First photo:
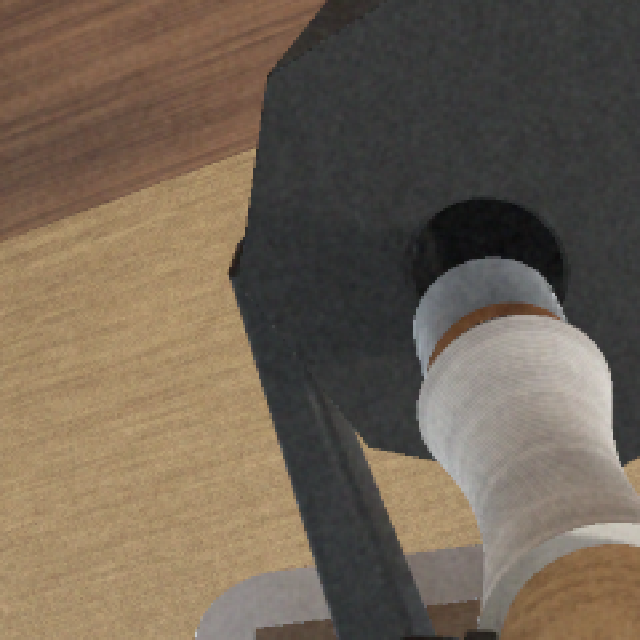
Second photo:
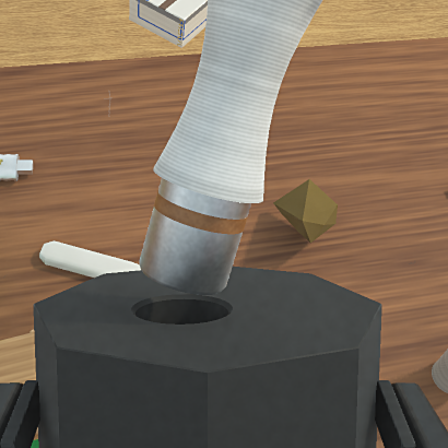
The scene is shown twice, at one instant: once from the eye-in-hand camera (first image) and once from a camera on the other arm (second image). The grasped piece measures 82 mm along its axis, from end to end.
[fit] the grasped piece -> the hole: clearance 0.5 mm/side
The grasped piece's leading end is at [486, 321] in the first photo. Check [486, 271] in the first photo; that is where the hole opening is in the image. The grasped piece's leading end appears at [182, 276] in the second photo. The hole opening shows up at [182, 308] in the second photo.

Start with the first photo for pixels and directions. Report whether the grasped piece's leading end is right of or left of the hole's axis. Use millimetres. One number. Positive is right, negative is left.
1

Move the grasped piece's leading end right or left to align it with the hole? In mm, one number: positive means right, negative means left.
-1

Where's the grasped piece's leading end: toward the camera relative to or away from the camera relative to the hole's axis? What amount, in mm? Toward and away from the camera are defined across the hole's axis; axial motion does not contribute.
away, 3 mm

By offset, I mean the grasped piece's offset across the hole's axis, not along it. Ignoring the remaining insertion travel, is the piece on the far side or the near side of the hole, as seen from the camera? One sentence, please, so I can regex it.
It is on the far side.
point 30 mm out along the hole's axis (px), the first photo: [450, 400]
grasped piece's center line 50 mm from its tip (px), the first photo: [588, 597]
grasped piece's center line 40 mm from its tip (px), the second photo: [244, 58]
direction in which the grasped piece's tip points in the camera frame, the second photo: [-0.27, 0.94, 0.22]
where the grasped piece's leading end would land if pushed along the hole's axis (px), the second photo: [182, 312]
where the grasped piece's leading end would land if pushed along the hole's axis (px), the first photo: [493, 294]
